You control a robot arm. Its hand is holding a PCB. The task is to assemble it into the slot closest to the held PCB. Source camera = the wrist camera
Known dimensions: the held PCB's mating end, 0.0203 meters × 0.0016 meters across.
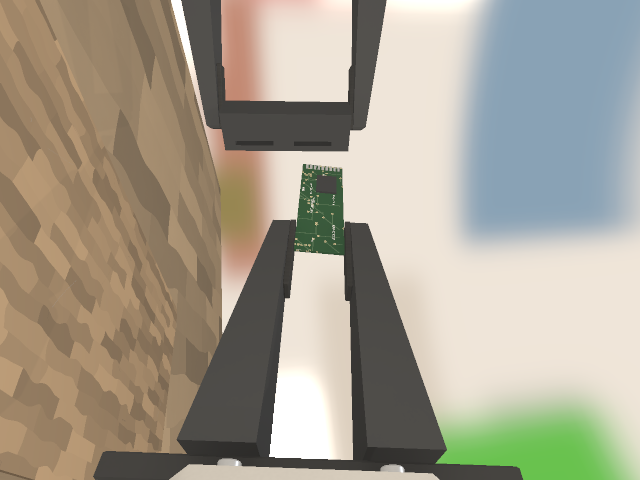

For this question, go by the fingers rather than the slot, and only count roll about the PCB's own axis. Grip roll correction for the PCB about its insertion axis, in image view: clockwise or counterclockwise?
counterclockwise
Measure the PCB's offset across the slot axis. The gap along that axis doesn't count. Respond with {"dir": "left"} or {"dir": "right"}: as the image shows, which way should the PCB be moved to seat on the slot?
{"dir": "left"}
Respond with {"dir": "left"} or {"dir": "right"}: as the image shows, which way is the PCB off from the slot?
{"dir": "right"}
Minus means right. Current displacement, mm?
-4.8 mm
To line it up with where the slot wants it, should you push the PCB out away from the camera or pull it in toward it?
Push out
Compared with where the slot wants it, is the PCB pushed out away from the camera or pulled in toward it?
Pulled in
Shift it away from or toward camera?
Away
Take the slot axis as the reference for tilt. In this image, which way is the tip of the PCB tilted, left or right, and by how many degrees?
Right, 3 degrees
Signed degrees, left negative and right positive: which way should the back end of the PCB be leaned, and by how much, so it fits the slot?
+3°
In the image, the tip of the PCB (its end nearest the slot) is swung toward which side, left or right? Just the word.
right
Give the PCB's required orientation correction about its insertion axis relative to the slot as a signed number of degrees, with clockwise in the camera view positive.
-4°
